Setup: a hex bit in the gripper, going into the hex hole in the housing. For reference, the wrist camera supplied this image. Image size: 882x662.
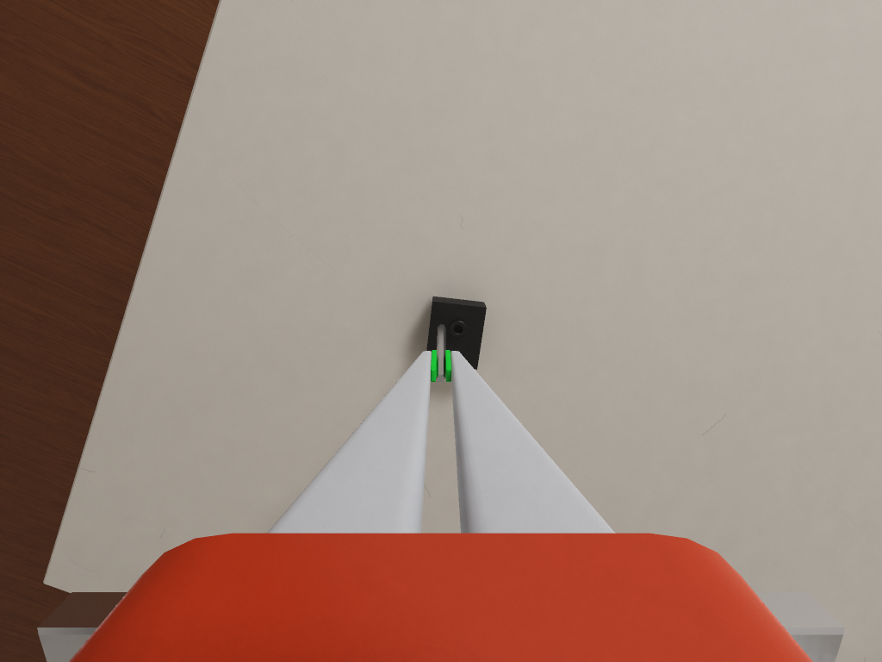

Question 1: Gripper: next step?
Tilt the hex bit's tail end 6 degrees closer to the camera, pivoting on its leading end. Twist it 7 degrees clockwise, as seen from its tail end. Move the hex bit 8.1 mm right and 3.5 mm farther from the camera. Then guide it straight in.
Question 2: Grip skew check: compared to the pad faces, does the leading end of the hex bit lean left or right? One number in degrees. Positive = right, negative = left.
0
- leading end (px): (441, 327)
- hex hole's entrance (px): (458, 329)
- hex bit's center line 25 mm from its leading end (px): (441, 348)
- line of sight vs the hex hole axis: 16 degrees
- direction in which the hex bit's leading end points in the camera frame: [0.01, -0.38, 0.93]
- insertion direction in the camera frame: [0.00, -0.28, 0.96]
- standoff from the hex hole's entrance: 5.7 mm
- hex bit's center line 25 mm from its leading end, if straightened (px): (441, 343)
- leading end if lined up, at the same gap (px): (458, 333)
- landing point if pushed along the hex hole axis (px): (441, 324)
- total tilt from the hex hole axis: 6 degrees
